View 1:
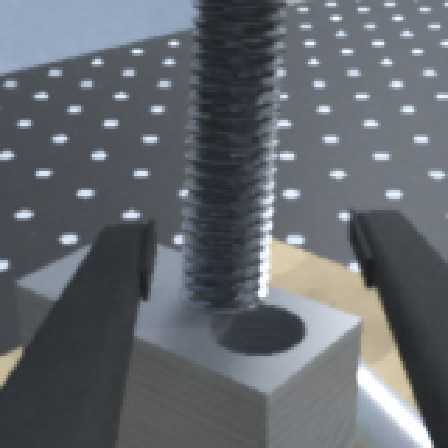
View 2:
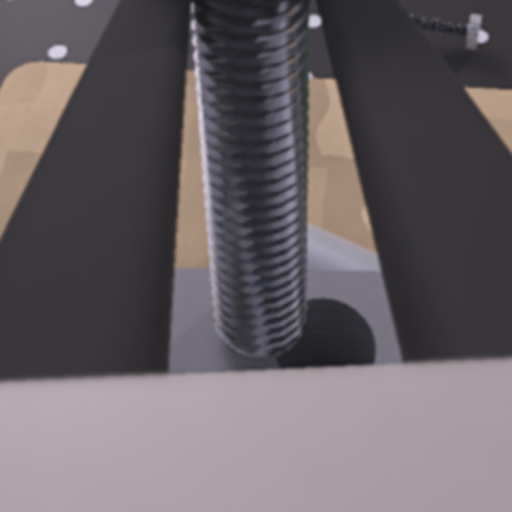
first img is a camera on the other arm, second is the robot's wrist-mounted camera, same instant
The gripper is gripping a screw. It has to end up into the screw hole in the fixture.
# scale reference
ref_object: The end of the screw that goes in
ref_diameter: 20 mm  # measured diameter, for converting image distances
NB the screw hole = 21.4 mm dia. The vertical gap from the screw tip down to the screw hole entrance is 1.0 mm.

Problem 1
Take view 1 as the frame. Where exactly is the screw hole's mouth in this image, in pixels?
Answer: (257, 328)

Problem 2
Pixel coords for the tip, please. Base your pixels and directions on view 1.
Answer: (222, 297)

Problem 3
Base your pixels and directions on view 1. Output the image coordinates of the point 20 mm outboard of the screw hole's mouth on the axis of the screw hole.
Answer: (258, 246)

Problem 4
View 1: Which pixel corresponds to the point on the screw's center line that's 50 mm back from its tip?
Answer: (235, 81)

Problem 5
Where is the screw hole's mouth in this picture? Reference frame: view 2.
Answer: (324, 344)

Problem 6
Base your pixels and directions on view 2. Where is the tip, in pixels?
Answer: (260, 319)

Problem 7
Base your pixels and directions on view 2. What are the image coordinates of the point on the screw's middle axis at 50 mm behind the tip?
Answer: (254, 145)

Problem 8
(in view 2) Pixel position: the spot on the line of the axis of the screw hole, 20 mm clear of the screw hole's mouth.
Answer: (326, 289)

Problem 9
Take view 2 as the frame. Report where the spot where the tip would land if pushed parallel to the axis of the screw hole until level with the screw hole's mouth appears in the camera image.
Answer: (260, 322)

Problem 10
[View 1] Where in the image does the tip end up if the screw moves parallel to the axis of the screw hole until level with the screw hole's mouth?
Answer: (222, 301)

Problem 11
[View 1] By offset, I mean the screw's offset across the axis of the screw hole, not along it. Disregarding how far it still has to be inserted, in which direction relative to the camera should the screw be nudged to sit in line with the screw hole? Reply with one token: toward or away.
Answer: toward

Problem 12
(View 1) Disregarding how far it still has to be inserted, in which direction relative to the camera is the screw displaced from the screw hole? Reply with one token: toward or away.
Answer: away

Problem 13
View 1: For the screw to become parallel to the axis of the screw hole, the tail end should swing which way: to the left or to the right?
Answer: left

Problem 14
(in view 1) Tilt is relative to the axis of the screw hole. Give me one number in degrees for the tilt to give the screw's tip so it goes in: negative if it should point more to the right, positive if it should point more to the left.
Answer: -3°

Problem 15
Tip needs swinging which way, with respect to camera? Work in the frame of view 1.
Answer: Away from the camera.

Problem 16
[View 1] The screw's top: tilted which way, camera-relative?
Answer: Away from the camera.

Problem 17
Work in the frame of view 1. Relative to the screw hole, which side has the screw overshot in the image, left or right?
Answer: Left

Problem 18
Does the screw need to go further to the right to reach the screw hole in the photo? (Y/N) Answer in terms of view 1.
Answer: Y

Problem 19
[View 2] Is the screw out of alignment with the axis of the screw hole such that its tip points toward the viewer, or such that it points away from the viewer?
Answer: toward

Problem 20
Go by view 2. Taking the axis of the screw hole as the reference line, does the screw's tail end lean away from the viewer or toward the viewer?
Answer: away
